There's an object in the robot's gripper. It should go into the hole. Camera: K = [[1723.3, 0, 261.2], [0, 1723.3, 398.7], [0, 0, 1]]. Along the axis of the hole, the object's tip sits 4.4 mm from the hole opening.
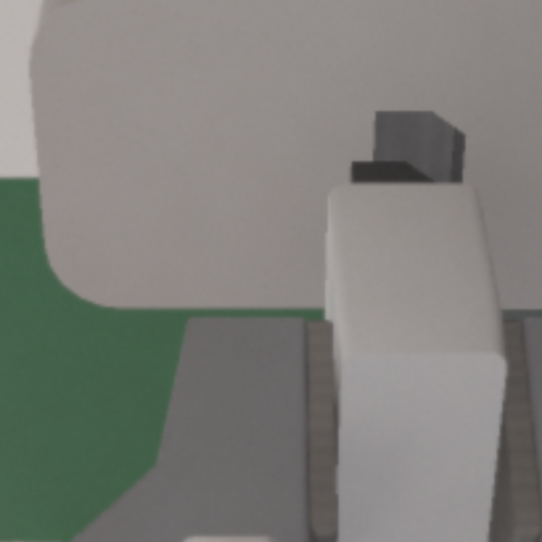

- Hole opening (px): (416, 189)
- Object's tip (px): (391, 236)
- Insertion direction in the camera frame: [0.00, -0.62, 0.79]
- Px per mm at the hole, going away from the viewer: 9.4
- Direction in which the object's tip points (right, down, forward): [0.00, -0.62, 0.79]
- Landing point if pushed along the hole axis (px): (389, 210)
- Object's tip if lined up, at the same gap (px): (420, 215)
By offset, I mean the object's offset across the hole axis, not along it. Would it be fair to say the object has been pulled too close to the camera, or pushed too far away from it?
pushed
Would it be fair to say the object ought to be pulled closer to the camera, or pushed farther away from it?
pulled
